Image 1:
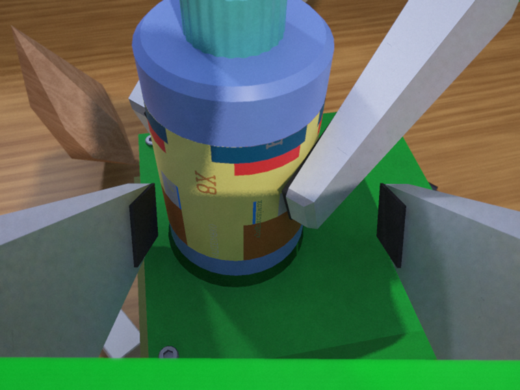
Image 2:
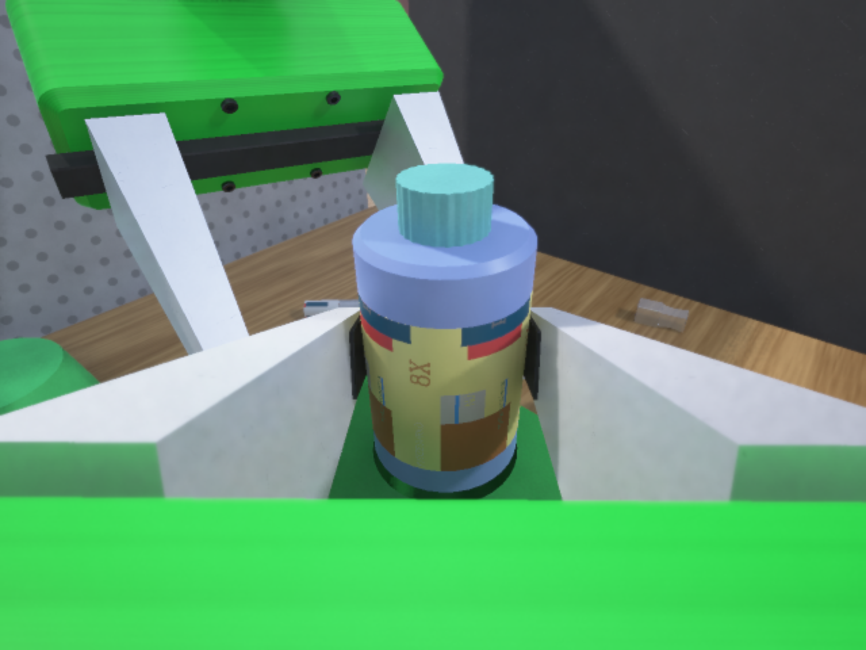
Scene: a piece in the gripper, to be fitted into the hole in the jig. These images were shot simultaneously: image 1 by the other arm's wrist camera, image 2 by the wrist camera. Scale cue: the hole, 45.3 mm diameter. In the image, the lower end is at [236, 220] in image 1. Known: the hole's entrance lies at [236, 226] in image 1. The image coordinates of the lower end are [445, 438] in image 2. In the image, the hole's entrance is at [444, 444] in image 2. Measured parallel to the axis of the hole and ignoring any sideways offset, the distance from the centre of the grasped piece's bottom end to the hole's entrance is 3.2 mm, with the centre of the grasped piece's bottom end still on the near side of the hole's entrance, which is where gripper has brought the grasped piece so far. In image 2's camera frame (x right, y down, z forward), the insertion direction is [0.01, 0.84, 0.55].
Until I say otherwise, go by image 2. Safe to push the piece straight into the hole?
Yes. It's lined up and straight, so push it straight in.
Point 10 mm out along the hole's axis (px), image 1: [235, 208]
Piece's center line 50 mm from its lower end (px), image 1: [235, 102]
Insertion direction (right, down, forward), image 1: [-0.03, 0.63, 0.78]
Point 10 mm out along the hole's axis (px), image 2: [445, 421]
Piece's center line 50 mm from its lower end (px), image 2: [444, 300]
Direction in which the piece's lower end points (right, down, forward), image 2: [0.01, 0.83, 0.55]
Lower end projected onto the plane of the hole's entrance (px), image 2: [444, 445]
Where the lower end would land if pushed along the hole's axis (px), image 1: [237, 225]
